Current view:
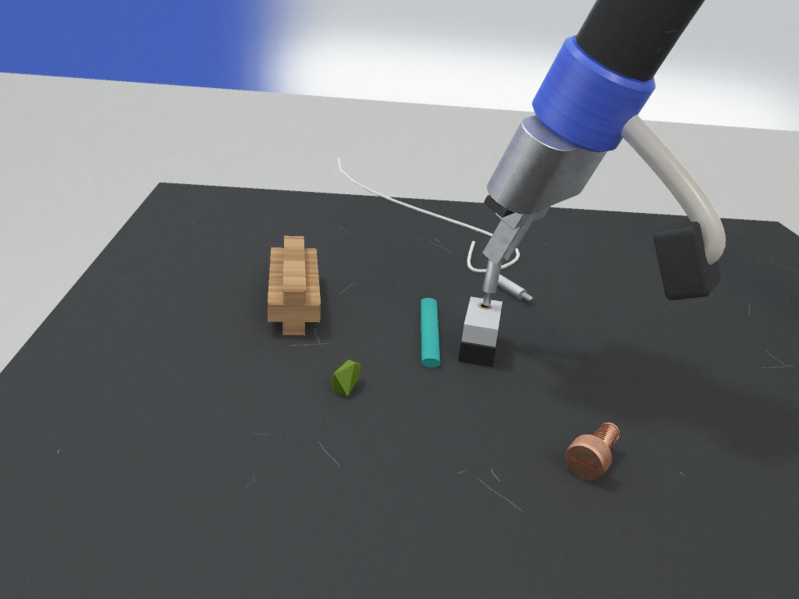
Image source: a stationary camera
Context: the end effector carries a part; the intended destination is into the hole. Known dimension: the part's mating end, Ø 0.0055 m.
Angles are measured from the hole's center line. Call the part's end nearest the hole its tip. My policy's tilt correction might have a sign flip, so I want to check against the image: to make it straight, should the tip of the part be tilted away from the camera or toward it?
The tip should be tilted away from the camera.
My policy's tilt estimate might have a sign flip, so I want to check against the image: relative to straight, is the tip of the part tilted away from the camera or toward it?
The tip is tilted toward the camera.
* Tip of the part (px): (486, 305)
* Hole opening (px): (484, 306)
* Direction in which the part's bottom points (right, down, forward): [-0.14, 0.92, 0.38]
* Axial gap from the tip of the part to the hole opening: 2 mm
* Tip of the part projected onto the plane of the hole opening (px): (486, 307)
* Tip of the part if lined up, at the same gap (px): (485, 304)
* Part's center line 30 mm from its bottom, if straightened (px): (492, 266)
